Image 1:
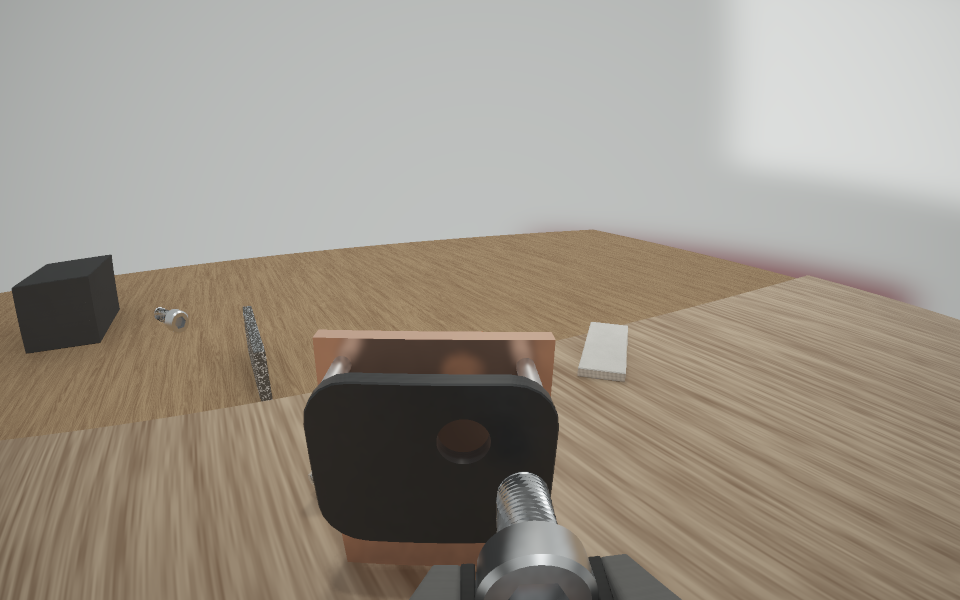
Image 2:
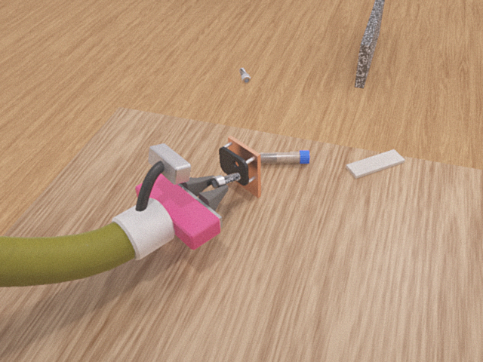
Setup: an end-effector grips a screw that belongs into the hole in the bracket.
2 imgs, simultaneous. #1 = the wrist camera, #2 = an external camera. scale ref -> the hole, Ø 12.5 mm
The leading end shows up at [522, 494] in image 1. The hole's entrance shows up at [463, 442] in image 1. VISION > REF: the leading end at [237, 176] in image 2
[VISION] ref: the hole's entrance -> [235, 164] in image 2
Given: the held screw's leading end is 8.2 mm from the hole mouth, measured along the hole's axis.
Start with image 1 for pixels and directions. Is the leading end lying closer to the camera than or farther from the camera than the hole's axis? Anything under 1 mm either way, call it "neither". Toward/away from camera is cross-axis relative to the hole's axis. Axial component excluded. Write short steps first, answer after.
Image 1: leading end at [522, 494], hole at [463, 442]
Image 2: leading end at [237, 176], hole at [235, 164]
Let g be the gap along the axis, d the offset away from image 1's camera, and s the offset to the right in image 1
s ≈ 11.9 mm
In image 1 it looks 12.4 mm out along the axis: 0.55 g + 0.83 d - 0.08 s = 12.4
In image 2 it looks 6.2 mm out along the axis: 0.87 g + 0.32 d - 0.37 s = 6.2
Solving: g = 8.3 mm, d = 10.6 mm
Answer: farther
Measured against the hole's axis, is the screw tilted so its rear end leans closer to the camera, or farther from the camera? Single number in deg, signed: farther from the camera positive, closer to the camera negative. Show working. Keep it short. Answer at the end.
Leading end at [522, 494]
30 mm back along its center line: [532, 566]
If it were straight, that would be at [542, 597]
The difference has a component of 27.0 px closer to the camera
At about 3.45 px/mm, that's 27.0 / 3.45 = 7.8 mm
Its rear end leans asin(7.8 / 30) = 15° that way, so its leading end points farther from the camera
Answer: -15
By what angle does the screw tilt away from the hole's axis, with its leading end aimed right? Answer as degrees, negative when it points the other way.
3
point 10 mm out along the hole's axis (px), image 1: [464, 468]
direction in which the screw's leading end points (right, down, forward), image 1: [0.02, -0.02, 1.00]
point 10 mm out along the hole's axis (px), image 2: [230, 167]
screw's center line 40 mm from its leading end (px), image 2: [215, 183]
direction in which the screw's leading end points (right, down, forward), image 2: [0.77, -0.24, 0.59]
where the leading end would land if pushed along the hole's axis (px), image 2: [242, 173]
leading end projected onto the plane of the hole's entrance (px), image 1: [518, 472]
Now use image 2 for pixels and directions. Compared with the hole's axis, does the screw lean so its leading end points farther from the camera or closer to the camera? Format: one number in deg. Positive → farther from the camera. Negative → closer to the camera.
8
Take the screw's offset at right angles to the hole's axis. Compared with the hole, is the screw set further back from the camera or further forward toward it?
Further forward
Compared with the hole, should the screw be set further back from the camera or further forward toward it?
Further back
